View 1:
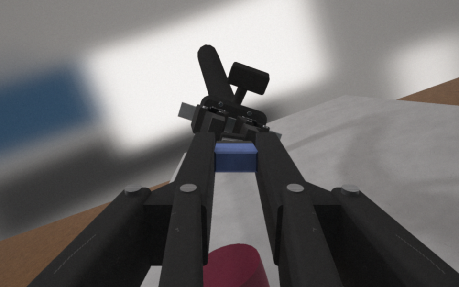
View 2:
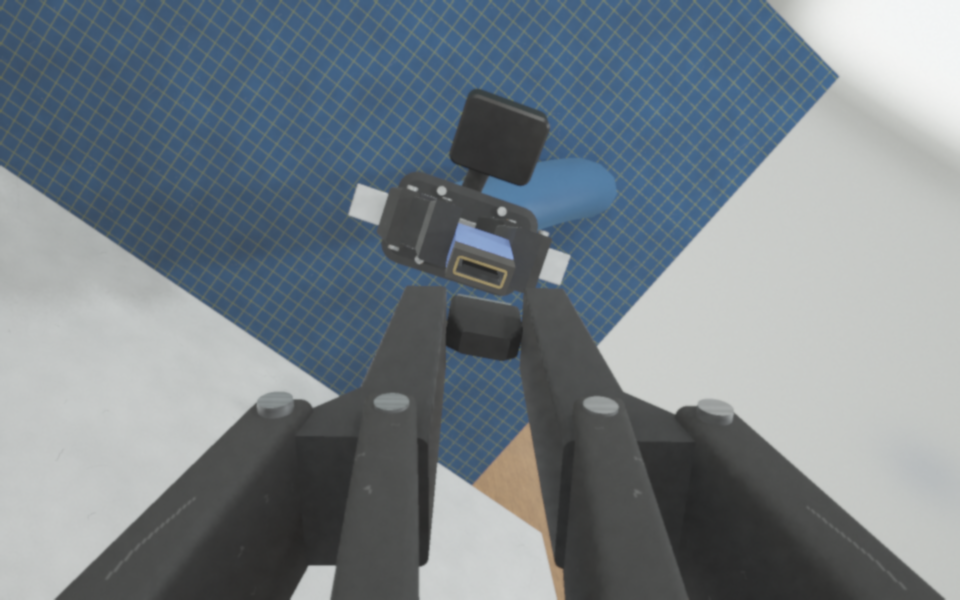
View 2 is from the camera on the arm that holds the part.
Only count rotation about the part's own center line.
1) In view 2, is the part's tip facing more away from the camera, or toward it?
Away

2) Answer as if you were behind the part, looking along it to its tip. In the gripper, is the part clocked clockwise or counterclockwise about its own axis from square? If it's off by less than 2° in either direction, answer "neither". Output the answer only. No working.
Clockwise

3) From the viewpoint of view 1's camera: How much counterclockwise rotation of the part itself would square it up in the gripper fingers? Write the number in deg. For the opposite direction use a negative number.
-10

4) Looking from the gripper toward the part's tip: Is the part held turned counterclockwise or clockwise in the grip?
Clockwise
